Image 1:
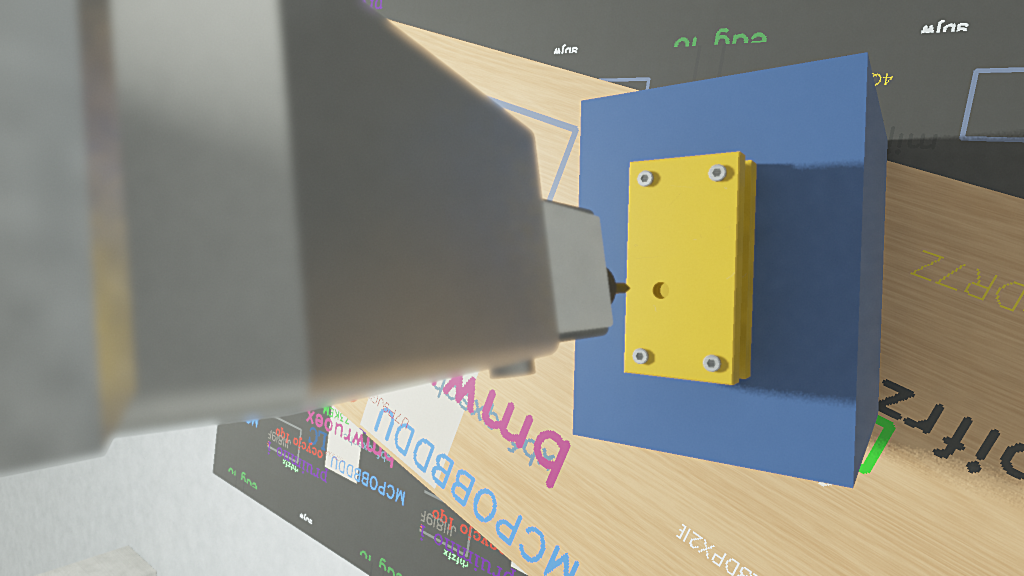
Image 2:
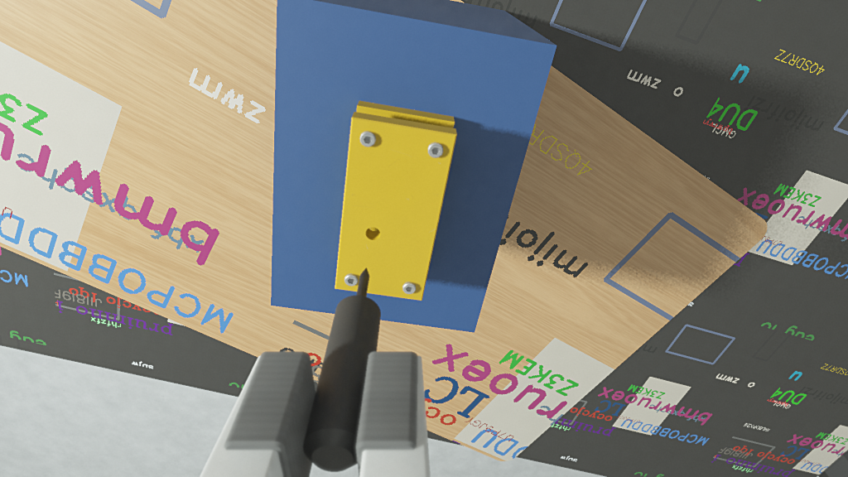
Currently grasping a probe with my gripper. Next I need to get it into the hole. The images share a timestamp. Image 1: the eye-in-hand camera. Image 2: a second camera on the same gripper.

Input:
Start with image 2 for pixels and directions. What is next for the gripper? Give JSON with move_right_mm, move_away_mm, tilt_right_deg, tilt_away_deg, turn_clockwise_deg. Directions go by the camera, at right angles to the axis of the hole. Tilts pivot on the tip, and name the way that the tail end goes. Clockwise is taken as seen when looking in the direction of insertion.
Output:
{"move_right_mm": 0.1, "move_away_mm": 0.7, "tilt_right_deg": 0, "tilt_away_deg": 0, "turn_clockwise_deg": 0}
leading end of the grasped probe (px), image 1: (629, 288)
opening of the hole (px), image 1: (660, 290)
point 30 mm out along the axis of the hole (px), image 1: (616, 290)
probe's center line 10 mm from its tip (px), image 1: (613, 288)
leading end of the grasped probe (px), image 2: (366, 268)
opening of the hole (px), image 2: (372, 233)
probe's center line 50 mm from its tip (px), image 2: (342, 402)
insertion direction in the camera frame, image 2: [0.00, -0.50, 0.87]
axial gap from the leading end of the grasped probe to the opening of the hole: 22 mm
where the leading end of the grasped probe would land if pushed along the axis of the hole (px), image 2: (373, 231)
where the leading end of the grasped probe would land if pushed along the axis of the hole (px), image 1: (660, 288)
